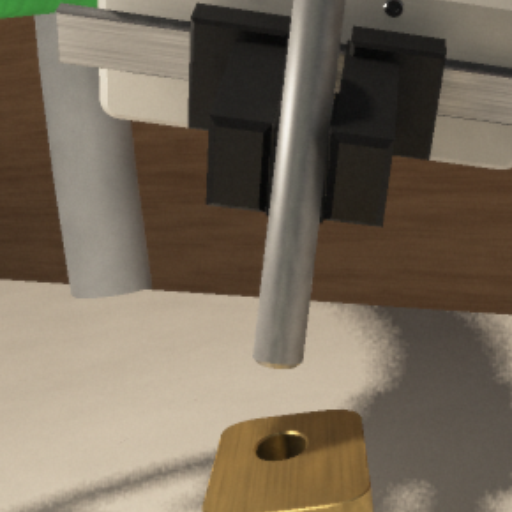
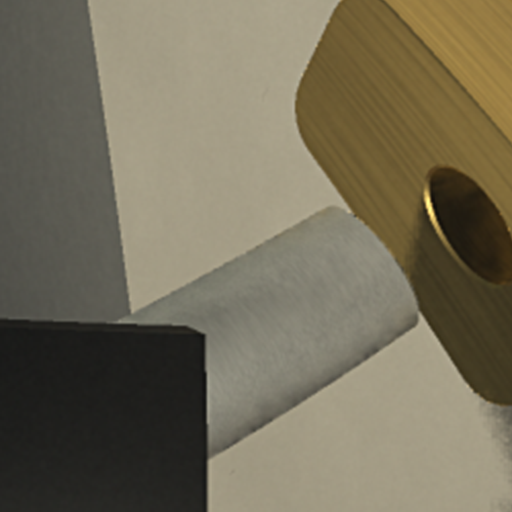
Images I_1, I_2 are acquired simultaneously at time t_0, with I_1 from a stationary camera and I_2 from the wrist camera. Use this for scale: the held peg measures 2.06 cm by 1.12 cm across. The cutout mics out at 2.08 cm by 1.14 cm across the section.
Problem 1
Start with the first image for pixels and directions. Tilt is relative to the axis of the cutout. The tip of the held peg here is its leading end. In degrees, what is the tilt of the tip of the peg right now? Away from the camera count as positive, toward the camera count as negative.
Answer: -6°

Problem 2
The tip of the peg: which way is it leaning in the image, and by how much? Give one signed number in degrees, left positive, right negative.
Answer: 14°

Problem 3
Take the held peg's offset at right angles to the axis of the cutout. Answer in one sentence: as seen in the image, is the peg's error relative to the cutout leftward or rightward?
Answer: Its error is rightward.

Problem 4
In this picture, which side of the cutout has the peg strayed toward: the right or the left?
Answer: It has strayed toward the right.
